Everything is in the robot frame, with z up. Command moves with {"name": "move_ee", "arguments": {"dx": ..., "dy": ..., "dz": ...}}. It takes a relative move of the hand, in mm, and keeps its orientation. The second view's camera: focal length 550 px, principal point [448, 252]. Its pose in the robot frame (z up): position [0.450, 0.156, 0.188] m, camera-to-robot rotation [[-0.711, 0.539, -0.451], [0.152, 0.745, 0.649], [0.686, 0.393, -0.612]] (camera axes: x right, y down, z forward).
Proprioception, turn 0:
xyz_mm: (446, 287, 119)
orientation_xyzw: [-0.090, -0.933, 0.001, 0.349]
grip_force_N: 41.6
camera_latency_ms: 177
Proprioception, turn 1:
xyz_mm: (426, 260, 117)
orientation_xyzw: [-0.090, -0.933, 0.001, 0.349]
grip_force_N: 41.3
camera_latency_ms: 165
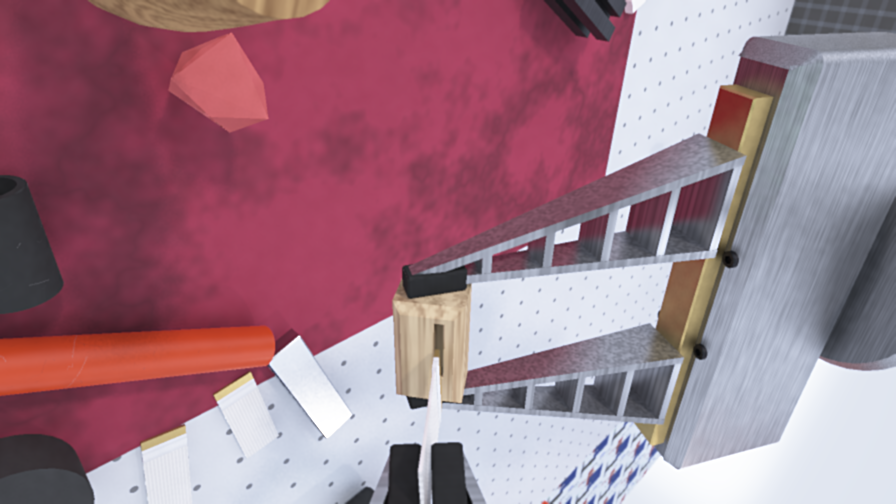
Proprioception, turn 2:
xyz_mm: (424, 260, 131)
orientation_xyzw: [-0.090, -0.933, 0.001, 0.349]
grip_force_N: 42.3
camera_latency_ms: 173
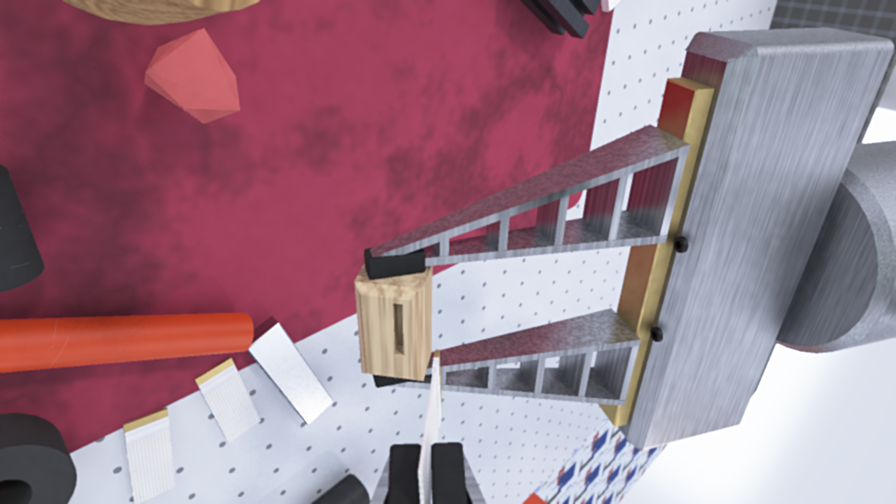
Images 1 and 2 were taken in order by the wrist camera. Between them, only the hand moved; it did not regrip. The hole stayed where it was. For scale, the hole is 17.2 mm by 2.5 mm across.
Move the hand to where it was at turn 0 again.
{"name": "move_ee", "arguments": {"dx": 22, "dy": 27, "dz": -12}}
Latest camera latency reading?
173 ms
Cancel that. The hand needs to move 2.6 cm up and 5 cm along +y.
{"name": "move_ee", "arguments": {"dx": 0, "dy": 50, "dz": 26}}
